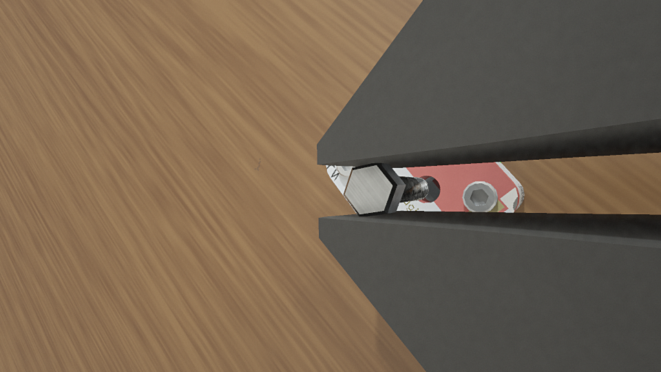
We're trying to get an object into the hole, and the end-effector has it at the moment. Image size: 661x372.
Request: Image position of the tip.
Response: (417, 188)

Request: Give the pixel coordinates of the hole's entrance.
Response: (426, 189)

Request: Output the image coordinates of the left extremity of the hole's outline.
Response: (412, 189)

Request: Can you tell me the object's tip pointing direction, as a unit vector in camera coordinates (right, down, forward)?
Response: [0.48, 0.00, 0.88]

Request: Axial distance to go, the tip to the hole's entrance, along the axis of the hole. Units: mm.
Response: Unclear when looking along the axis: probably 4 to 15 mm. A side view would settle it.

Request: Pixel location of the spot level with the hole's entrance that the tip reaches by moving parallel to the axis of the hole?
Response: (429, 188)

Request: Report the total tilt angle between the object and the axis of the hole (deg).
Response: 0°
